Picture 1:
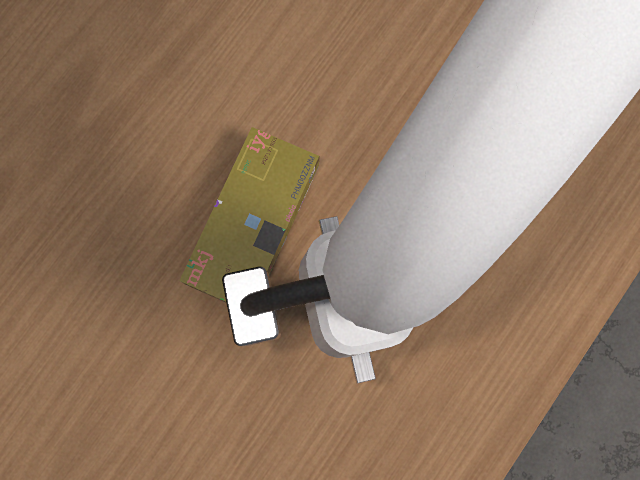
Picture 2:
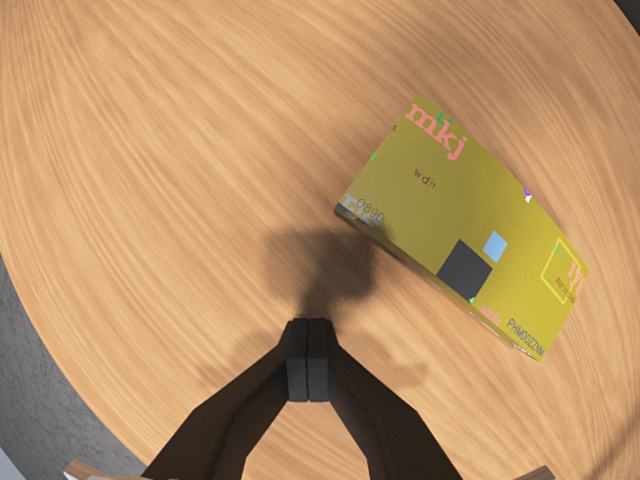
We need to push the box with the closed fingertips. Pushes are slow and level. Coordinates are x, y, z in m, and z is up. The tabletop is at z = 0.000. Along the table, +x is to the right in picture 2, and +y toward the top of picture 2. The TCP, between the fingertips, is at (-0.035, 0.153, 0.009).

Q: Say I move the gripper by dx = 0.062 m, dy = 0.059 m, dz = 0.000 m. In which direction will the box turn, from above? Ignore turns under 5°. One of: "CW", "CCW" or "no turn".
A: CW

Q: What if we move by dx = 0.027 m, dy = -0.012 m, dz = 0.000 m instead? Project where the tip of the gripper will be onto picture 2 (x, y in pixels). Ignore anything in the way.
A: (365, 359)

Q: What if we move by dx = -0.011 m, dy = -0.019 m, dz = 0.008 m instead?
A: (285, 380)

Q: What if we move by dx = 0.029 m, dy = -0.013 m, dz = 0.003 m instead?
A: (370, 363)

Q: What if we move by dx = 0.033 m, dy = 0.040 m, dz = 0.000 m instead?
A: (382, 251)
